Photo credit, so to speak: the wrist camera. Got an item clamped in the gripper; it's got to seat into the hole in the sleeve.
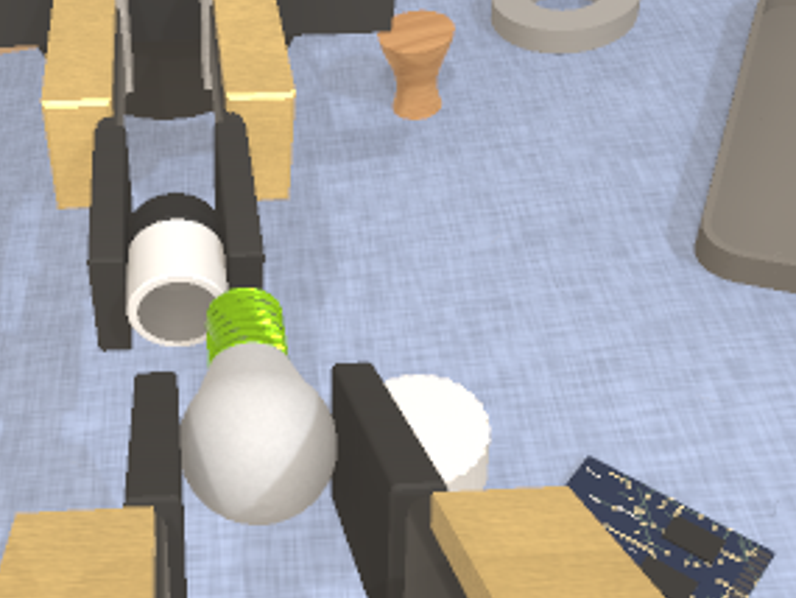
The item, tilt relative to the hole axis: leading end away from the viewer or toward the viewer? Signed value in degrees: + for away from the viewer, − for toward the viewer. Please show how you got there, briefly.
Leading end at (243, 313)
30 mm back along its center line: (257, 446)
If it were straight, that would be at (258, 446)
The difference has a component of 0.1 px away from the viewer
At about 3.93 px/mm, that's 0.1 / 3.93 = 0.0 mm
Its tail end leans asin(0.0 / 30) = 0° that way
Final answer: 0

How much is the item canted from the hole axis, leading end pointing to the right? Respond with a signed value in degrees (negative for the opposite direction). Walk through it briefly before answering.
Leading end at (243, 313)
30 mm back along its center line: (257, 446)
If it were straight, that would be at (258, 446)
The difference has a component of 1.0 px to the left
At about 6.37 px/mm, that's 1.0 / 6.37 = 0.2 mm
Its tail end leans asin(0.2 / 30) = 0° that way
Final answer: 0

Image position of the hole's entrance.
(178, 312)

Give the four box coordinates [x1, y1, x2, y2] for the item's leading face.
[206, 286, 280, 340]

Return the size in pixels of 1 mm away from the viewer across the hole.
4.1

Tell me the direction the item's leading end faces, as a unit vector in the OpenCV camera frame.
[-0.04, -0.73, 0.69]

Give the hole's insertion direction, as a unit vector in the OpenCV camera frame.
[-0.05, -0.73, 0.69]

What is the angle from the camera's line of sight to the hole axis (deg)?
44

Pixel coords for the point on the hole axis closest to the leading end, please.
(178, 314)

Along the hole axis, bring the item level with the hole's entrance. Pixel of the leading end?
(243, 312)
